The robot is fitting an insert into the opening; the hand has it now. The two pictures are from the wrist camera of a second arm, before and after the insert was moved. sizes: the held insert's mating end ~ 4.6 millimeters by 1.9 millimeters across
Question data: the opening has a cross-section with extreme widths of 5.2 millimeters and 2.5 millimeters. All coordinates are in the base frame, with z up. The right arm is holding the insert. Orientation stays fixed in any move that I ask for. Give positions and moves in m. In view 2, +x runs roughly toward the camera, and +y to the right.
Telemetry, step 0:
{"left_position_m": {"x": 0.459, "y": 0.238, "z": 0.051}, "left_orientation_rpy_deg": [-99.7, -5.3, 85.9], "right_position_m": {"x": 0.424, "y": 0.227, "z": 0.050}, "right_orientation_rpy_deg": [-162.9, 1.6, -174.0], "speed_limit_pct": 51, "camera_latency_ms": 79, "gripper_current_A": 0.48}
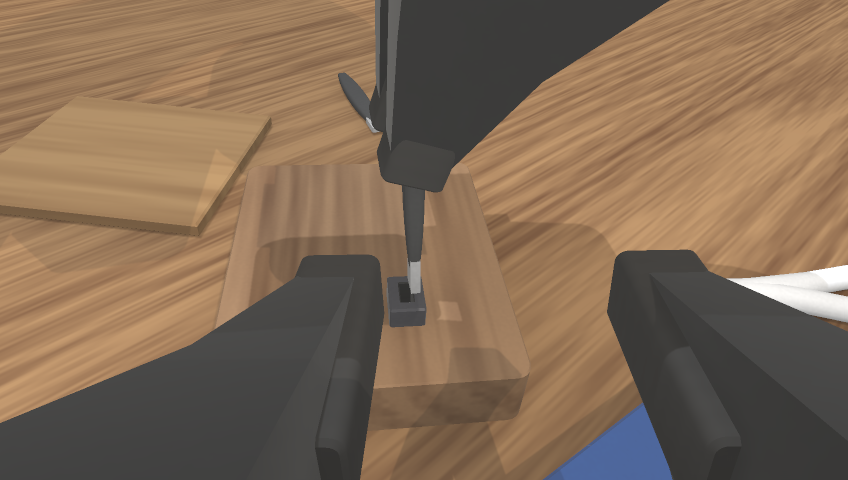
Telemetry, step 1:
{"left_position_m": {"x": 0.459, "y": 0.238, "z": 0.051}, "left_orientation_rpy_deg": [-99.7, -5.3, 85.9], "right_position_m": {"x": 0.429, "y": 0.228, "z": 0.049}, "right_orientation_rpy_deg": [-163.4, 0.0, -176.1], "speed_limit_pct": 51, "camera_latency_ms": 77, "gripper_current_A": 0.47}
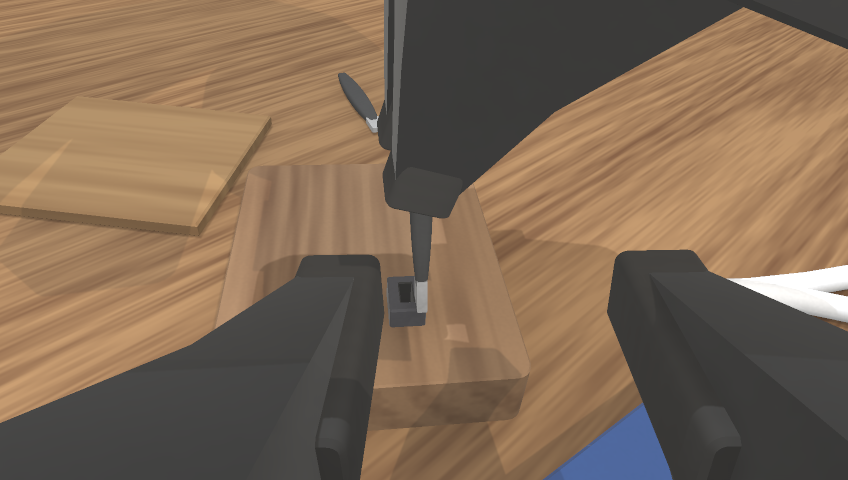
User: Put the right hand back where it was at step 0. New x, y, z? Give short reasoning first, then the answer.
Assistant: Now at {"x": 0.429, "y": 0.228, "z": 0.049}
Move by {"x": -0.005, "y": -0.001, "z": 0.001}
x: 0.429 - 0.005 = 0.424
y: 0.228 - 0.001 = 0.227
z: 0.049 + 0.001 = 0.050
Answer: {"x": 0.424, "y": 0.227, "z": 0.050}
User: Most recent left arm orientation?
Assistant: [-99.7, -5.3, 85.9]
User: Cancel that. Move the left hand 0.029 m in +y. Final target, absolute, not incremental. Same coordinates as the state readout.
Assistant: {"x": 0.459, "y": 0.267, "z": 0.051}
